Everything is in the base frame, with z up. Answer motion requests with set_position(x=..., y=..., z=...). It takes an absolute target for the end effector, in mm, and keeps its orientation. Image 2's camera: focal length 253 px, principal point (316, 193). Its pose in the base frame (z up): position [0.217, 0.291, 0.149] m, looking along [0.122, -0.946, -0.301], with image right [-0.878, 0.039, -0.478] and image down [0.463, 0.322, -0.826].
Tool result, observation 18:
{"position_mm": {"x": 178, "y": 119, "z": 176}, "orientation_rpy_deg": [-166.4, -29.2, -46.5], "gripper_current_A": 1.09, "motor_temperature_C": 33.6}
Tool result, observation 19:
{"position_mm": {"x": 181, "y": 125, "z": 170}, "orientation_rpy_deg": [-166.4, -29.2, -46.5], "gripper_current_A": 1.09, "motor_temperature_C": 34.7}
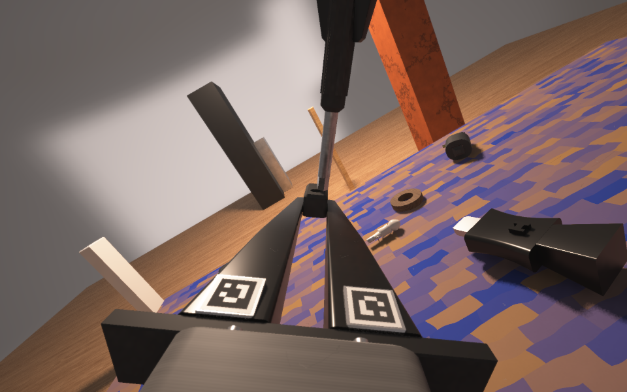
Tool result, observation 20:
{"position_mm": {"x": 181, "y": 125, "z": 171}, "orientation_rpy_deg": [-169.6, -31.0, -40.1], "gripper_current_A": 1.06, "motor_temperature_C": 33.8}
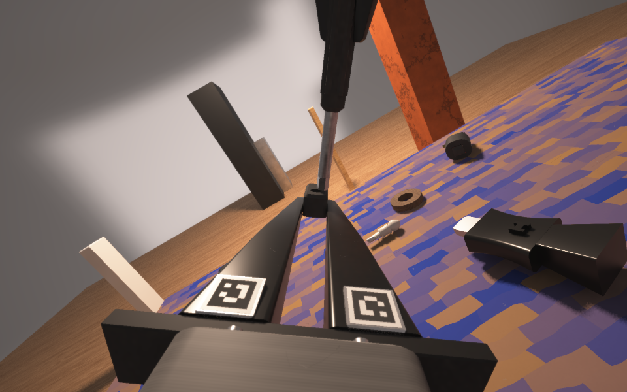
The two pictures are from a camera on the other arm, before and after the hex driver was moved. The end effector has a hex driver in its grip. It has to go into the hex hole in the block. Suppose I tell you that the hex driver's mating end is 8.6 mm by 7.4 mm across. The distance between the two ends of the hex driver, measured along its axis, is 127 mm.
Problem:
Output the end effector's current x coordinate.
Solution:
181
